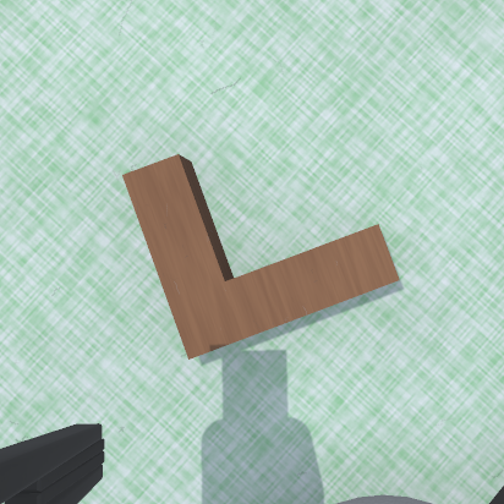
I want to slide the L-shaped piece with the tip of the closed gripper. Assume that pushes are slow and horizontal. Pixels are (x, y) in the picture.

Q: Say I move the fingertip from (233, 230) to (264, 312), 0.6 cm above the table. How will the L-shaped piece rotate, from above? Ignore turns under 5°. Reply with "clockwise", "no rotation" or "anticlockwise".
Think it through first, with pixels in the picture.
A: In the picture, it goes mostly down.
The center of mass is at (246, 267).
The push's line passes through the center of mass.
Pushing down, through the center of mass, slides it with almost no turn.
Answer: no rotation
